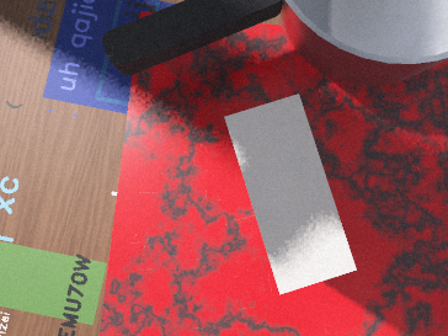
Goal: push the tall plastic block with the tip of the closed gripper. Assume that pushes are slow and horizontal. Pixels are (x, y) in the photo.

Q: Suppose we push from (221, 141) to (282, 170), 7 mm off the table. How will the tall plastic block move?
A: It slides, and turns clockwise by about 20° (seen from above).

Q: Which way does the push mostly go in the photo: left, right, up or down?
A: right
